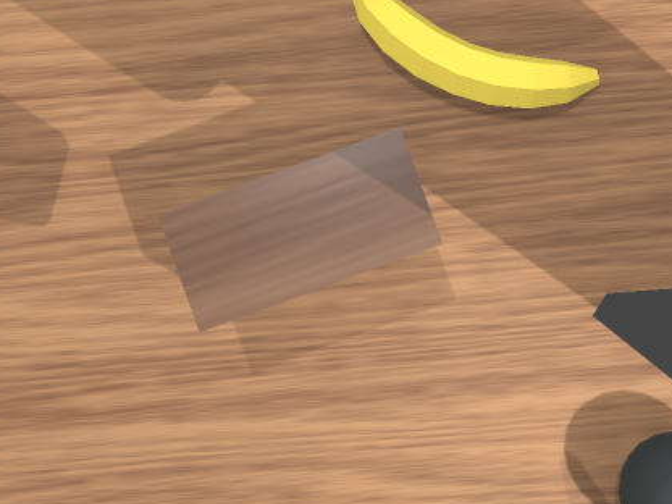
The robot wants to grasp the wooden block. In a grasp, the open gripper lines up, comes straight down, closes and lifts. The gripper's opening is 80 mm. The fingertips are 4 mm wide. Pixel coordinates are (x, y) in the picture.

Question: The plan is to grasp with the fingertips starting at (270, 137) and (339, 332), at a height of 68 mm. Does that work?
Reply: No
